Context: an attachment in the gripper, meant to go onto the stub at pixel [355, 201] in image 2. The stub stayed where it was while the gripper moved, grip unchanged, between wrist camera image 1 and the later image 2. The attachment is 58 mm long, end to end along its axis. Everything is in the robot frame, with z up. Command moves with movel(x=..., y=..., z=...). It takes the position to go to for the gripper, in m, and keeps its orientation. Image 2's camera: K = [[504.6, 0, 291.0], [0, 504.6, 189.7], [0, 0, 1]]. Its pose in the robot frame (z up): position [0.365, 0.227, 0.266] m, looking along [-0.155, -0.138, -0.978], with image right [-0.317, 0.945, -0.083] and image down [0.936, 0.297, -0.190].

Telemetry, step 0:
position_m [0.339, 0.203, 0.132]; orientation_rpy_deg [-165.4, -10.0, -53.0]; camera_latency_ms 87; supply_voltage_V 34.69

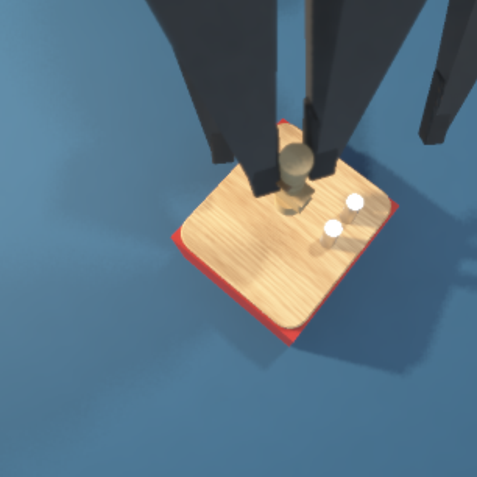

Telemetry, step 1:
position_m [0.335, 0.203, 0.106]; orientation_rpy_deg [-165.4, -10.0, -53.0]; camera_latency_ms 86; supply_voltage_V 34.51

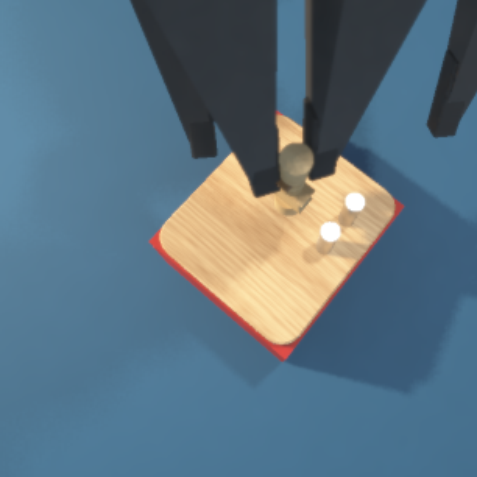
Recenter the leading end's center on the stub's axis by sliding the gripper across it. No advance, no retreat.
movel(x=0.326, y=0.228, z=0.102)
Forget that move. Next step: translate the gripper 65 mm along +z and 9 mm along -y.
movel(x=0.335, y=0.194, z=0.171)
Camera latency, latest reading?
86 ms
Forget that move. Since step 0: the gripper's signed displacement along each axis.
[-0.004, 0.000, -0.026]
